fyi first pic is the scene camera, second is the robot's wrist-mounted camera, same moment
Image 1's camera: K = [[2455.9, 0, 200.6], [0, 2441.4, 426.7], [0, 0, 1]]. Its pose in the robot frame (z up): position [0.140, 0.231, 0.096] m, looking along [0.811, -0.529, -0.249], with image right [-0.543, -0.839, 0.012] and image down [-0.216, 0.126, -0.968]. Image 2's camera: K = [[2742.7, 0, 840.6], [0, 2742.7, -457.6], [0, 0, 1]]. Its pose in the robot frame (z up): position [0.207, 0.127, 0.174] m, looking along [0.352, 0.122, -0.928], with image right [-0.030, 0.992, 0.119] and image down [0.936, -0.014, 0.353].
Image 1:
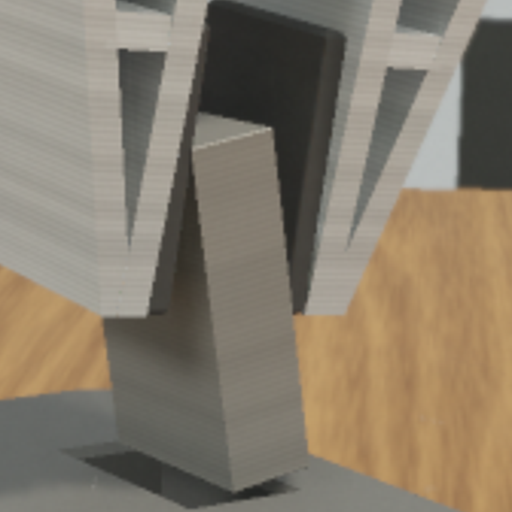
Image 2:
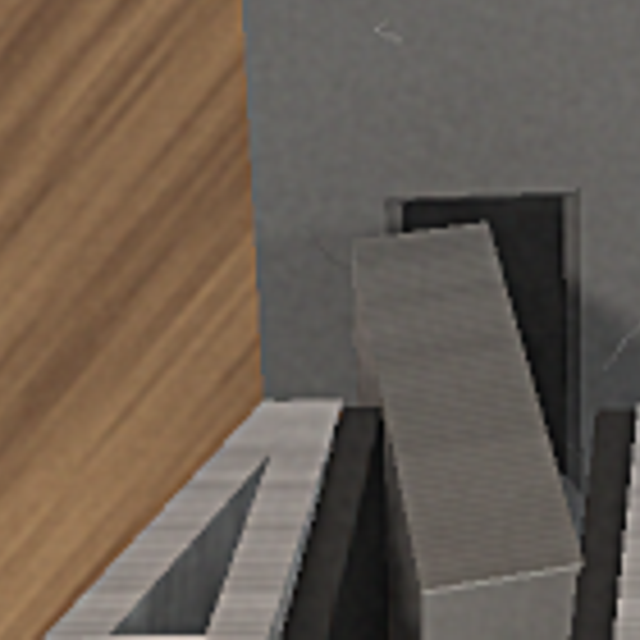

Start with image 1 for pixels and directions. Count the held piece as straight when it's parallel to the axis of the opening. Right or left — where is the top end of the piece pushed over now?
It is pushed over to the left.

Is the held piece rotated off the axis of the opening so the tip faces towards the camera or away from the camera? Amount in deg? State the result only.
Away, 5°

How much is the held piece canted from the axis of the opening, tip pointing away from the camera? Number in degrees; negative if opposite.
5

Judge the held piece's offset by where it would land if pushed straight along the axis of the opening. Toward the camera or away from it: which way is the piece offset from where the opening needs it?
Away

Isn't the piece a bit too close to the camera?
No
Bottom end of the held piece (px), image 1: (212, 455)
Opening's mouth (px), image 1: (176, 469)
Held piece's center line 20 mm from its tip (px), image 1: (183, 227)
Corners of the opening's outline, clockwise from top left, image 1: (70, 450), (161, 437), (288, 489), (192, 505)
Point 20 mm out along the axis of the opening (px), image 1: (178, 233)
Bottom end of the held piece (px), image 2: (423, 362)
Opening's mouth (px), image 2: (486, 351)
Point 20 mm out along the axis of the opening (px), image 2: (485, 599)
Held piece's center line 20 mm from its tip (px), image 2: (478, 605)
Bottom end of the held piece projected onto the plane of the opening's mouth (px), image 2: (423, 354)
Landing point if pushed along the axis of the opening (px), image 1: (212, 464)
